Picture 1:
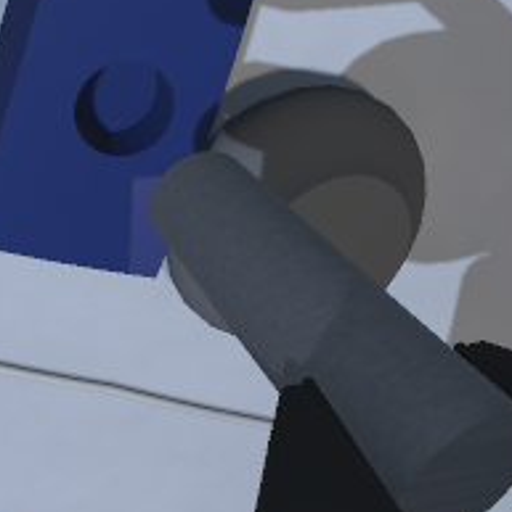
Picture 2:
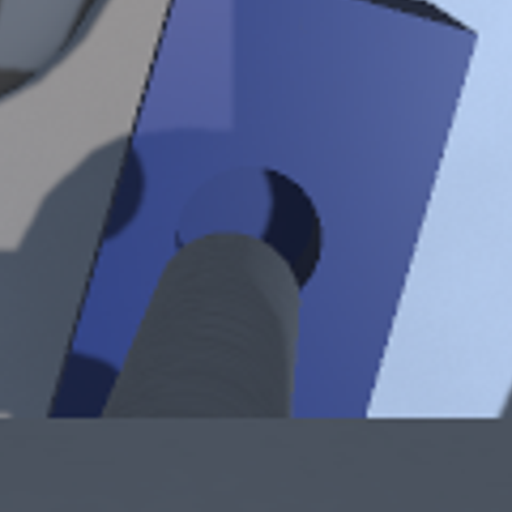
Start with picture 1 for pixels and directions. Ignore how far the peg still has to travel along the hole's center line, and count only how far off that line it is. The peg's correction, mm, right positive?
-4 mm
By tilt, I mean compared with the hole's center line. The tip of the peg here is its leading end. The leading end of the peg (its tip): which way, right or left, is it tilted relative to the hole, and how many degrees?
Left, 5°
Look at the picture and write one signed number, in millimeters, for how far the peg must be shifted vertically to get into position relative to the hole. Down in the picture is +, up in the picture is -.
-2 mm
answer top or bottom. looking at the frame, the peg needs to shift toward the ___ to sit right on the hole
top
